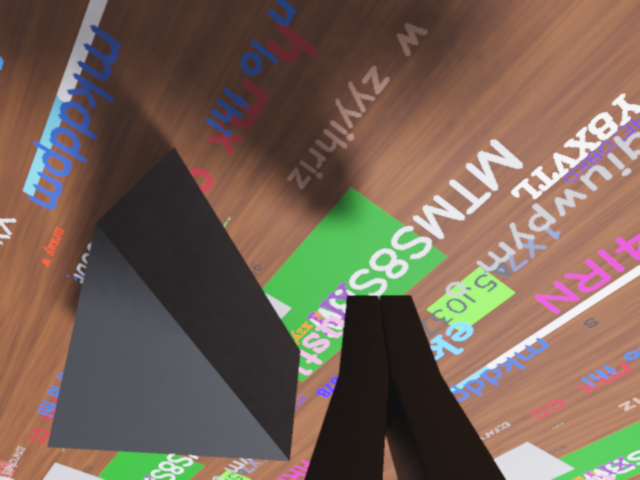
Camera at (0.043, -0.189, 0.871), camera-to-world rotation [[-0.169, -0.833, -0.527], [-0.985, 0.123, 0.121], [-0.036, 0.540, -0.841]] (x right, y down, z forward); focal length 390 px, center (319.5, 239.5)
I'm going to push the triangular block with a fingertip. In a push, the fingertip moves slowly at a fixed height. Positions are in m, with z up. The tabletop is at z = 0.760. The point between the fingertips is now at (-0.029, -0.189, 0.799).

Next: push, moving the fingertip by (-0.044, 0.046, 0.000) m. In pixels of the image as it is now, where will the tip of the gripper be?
(247, 434)

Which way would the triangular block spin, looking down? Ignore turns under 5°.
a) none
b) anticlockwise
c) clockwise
c

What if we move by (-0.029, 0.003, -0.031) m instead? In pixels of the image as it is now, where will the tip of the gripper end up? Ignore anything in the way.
(367, 320)

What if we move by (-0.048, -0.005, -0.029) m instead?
(396, 358)

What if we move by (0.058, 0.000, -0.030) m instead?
(343, 59)

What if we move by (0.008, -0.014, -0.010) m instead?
(425, 267)

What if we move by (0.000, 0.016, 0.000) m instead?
(315, 330)
